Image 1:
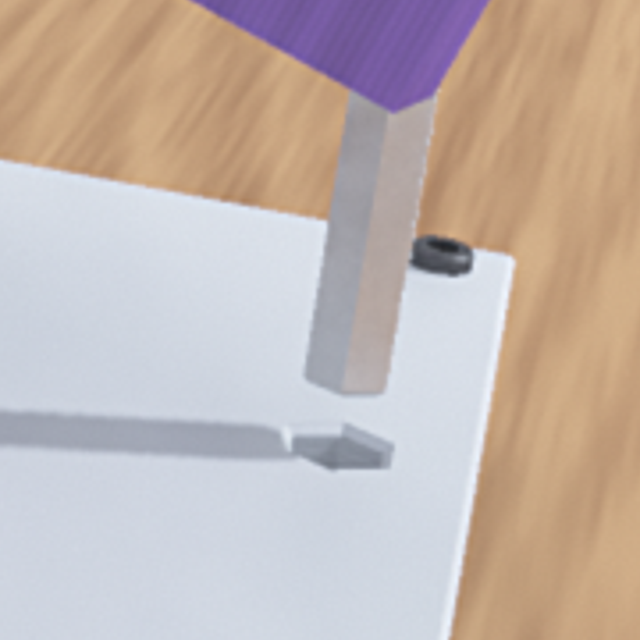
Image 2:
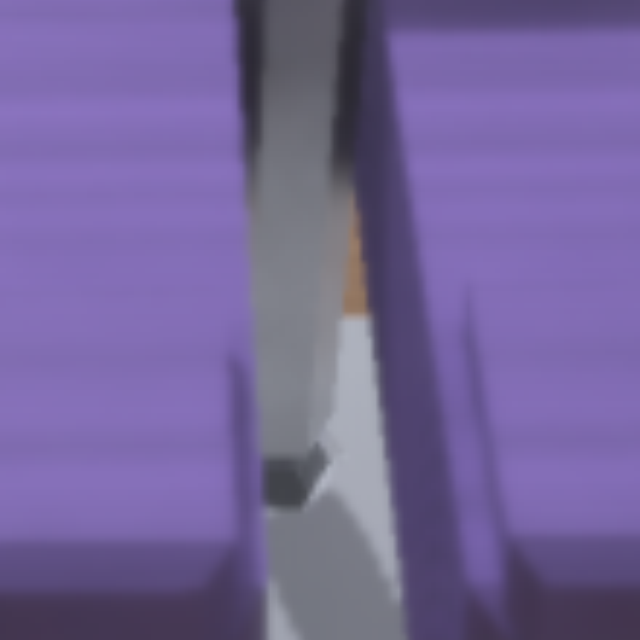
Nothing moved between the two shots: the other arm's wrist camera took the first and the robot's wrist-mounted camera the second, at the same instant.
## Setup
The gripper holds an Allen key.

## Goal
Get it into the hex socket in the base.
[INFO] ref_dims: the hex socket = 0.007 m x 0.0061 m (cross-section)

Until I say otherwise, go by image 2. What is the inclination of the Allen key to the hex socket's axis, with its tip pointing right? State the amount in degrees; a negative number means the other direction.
0
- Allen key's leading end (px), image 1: [345, 381]
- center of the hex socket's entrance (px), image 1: [336, 445]
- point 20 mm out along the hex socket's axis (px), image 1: [384, 160]
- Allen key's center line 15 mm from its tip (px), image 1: [381, 166]
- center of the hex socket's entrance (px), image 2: [268, 455]
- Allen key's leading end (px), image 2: [275, 416]
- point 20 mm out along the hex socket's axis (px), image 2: [277, 264]
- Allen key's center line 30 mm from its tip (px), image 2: [293, 92]
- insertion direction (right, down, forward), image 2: [0.03, 0.58, 0.82]
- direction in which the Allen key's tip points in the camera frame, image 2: [0.03, 0.58, 0.82]
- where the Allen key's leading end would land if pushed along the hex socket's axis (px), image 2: [273, 457]
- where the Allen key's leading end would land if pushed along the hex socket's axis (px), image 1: [334, 446]
